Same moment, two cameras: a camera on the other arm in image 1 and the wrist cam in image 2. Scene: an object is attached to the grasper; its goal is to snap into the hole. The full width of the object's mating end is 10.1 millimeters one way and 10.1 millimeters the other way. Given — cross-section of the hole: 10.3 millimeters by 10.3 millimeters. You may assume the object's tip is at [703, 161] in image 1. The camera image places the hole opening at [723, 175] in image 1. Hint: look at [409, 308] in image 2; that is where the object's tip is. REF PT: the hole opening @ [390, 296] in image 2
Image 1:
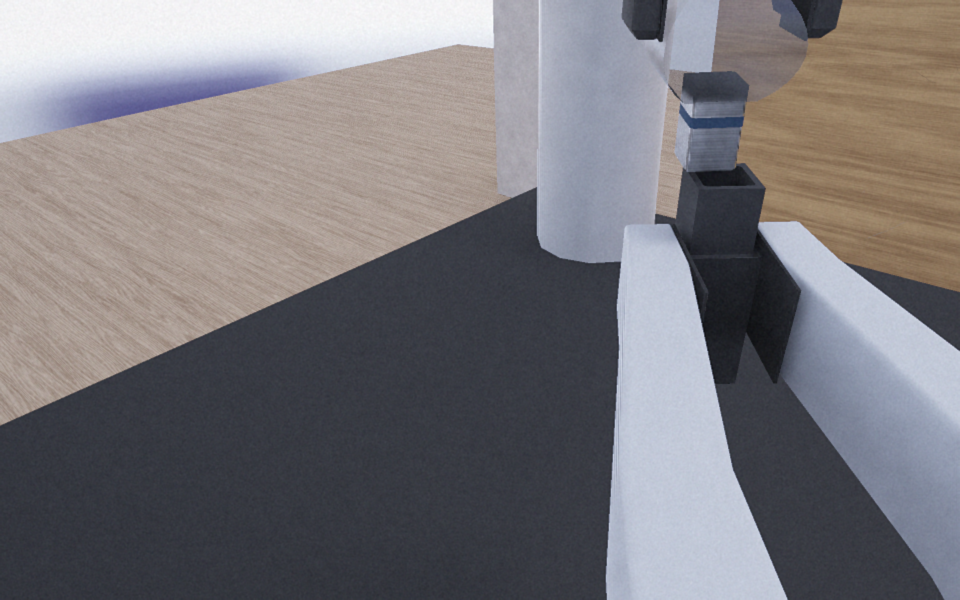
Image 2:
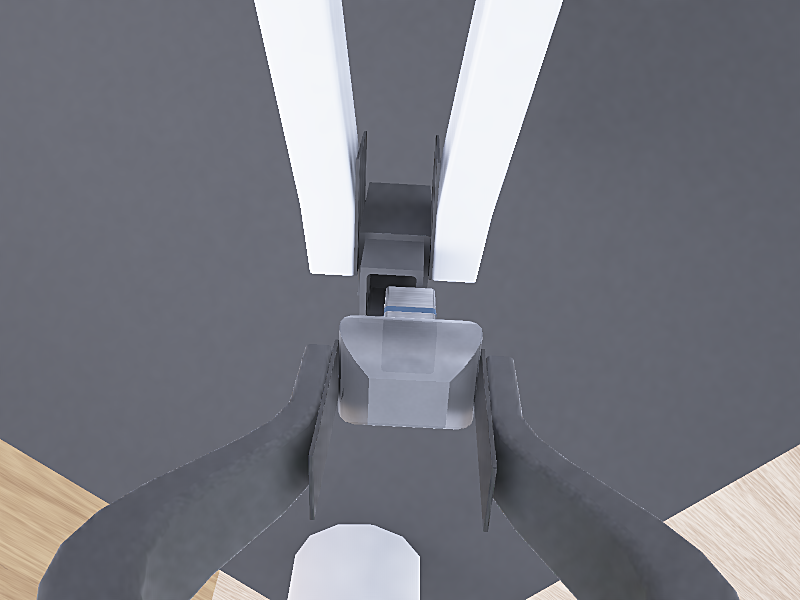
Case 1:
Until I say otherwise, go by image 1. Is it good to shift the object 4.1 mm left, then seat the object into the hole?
Not yet. That move goes the wrong way. Move the object 4.1 mm right. Then slide it straight in.
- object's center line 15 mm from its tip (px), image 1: [714, 88]
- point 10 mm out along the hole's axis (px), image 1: [731, 128]
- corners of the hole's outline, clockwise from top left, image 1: [691, 166], [740, 165], [756, 185], [704, 186]
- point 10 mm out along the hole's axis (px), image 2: [388, 320]
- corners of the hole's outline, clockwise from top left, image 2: [366, 273], [416, 276], [413, 319], [365, 316]
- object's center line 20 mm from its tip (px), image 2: [408, 359]
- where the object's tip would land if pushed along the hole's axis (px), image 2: [409, 301]
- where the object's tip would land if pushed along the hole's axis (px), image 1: [702, 174]

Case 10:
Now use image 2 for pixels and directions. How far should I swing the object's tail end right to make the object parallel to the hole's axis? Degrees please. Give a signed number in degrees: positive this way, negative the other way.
-1
